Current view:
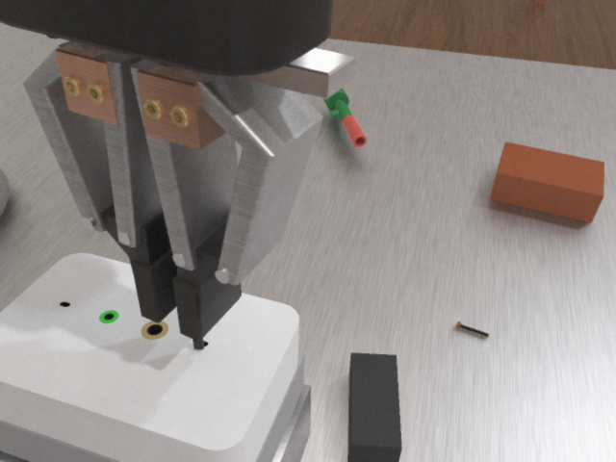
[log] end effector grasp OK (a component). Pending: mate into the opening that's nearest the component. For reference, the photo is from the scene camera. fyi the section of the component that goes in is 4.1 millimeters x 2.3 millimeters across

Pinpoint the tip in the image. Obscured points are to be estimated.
(199,347)
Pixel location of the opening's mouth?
(202,343)
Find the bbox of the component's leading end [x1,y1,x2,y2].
[193, 345, 204, 350]
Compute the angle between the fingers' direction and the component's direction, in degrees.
4.2 degrees
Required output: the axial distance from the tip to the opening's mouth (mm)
1 mm
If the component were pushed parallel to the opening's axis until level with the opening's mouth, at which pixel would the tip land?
(199,349)
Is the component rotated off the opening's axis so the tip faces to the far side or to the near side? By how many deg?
Unclear from this view: somewhere between 9.0 degrees to the near side and 24.0 degrees to the far side. I'd look again from closer, or from another side.
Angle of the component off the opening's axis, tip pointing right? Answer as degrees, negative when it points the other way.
0.8
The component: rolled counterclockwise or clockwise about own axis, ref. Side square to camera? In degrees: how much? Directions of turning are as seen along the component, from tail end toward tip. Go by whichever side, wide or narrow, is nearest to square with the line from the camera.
Can't tell exactly from this view: probably between 25.0 degrees clockwise and 5.0 degrees counterclockwise. A closer look or another angle would help.
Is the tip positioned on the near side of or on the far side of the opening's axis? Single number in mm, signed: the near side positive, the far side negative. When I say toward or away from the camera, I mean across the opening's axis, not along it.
3
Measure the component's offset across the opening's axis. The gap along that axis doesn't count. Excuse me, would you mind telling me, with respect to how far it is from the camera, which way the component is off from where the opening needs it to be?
Too near the camera
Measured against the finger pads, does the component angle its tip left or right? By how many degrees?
Unclear from this view: probably between 24.0 degrees left and 4.0 degrees right. A closer look or another angle would help.
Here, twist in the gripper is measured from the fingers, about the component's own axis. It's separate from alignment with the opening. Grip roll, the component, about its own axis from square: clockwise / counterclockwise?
counterclockwise
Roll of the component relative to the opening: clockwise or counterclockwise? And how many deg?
Can't tell exactly from this view: somewhere between 0.0 degrees and 30.0 degrees counterclockwise. I'd look again from closer, or from another side.
